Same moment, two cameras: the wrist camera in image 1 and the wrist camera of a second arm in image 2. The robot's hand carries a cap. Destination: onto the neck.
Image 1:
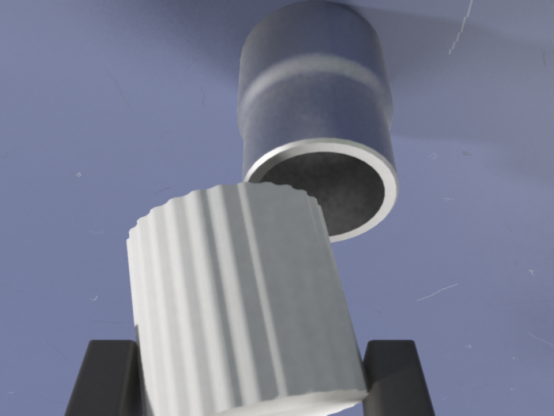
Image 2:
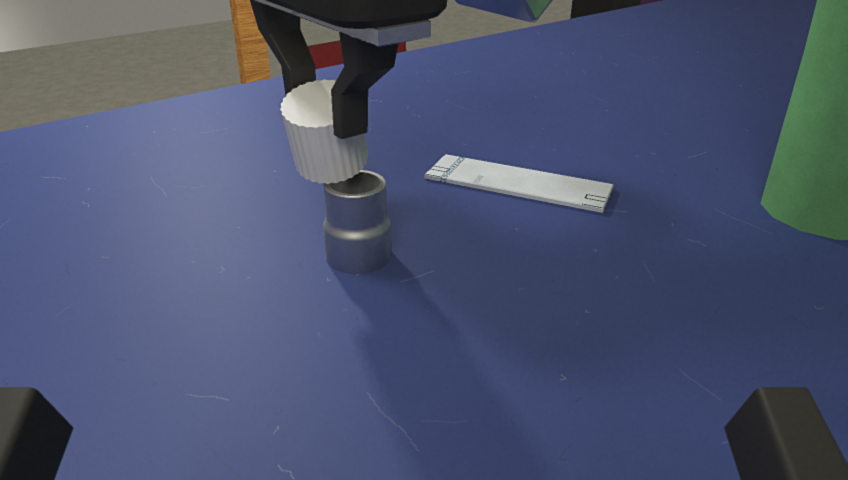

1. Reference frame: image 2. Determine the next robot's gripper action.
Tilt the cap's tail end 5° to the right and 17° further from the camera, pivoting on its leading end. Shift the cap 10 mm to the right and 13 mm nearer to the camera. Then push it straight on.
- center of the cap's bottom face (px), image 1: x=226, y=232
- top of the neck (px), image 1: x=319, y=198
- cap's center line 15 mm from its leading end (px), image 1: x=242, y=316
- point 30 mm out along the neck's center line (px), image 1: x=330, y=355
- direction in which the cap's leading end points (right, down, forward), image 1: [-0.20, -0.87, 0.44]
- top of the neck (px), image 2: x=354, y=182
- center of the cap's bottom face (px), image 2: x=331, y=158
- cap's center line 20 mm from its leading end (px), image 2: x=324, y=123
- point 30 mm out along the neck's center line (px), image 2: x=351, y=118
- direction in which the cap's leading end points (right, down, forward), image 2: [0.05, 0.67, 0.74]
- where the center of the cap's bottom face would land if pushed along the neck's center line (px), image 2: x=332, y=171
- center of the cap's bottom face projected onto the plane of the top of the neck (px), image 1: x=228, y=205
